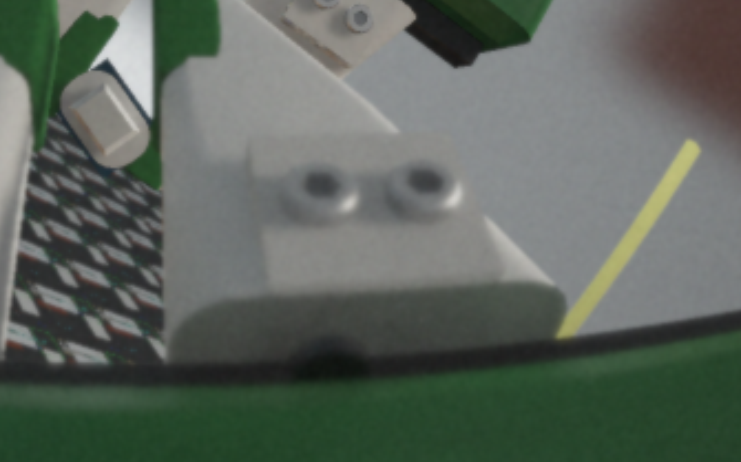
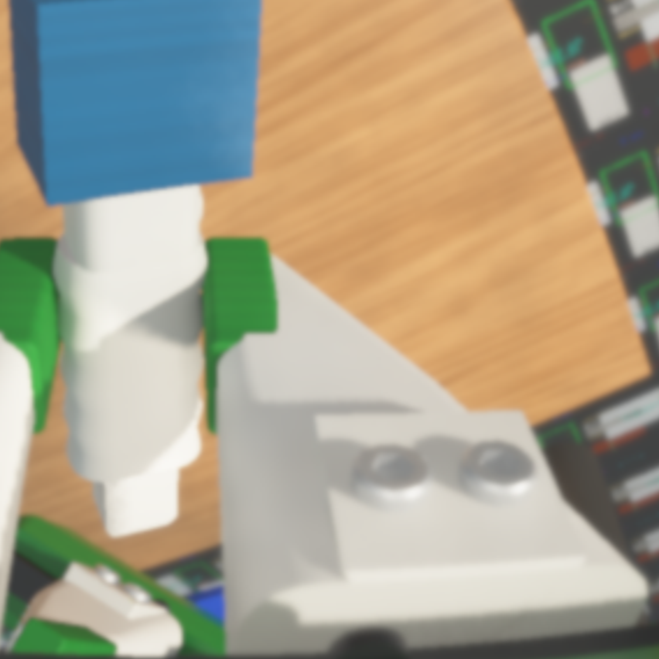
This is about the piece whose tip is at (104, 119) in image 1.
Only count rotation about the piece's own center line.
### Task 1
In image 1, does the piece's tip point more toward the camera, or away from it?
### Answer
Toward
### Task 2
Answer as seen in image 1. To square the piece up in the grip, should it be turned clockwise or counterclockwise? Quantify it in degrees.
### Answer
Counterclockwise, 19.5°
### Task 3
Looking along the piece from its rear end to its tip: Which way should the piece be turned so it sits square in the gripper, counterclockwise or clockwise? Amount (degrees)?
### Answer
Clockwise, 19.5°
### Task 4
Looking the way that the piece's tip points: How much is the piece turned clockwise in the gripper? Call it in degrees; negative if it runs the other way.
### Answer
-19.5
